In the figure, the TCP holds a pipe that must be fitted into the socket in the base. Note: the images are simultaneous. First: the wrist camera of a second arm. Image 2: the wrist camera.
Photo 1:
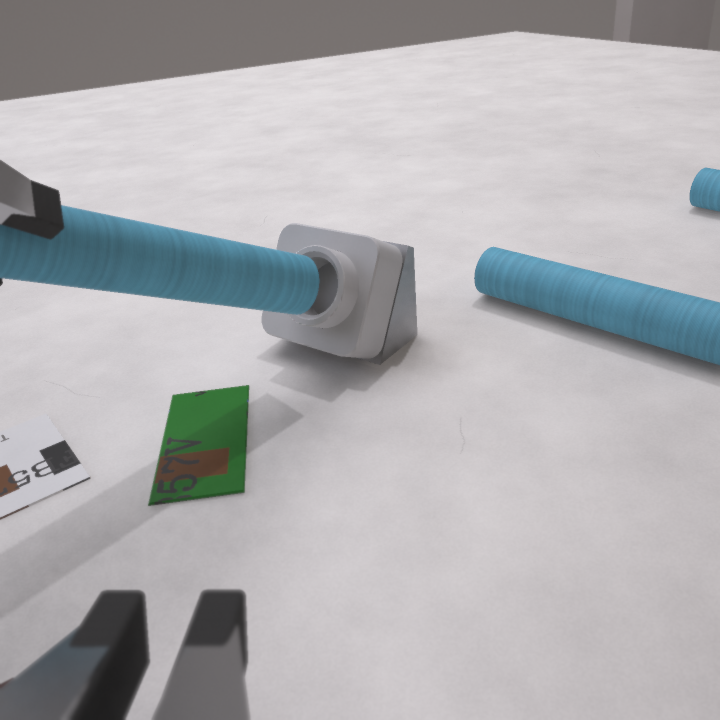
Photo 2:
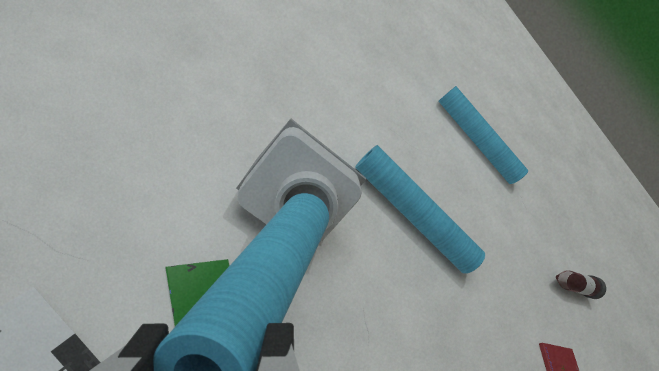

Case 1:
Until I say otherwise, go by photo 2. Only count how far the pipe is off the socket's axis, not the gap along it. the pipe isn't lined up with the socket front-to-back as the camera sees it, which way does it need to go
forward, toward the camera
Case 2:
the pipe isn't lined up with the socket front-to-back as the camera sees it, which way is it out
back, away from the camera
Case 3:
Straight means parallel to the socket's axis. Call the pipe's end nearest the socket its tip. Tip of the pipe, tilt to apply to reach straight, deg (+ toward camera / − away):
4°
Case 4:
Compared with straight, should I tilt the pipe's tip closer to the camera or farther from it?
Closer to the camera.
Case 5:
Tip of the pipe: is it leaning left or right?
Right.
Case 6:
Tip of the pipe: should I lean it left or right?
Left.
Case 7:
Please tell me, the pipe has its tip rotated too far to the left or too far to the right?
Too far to the right.
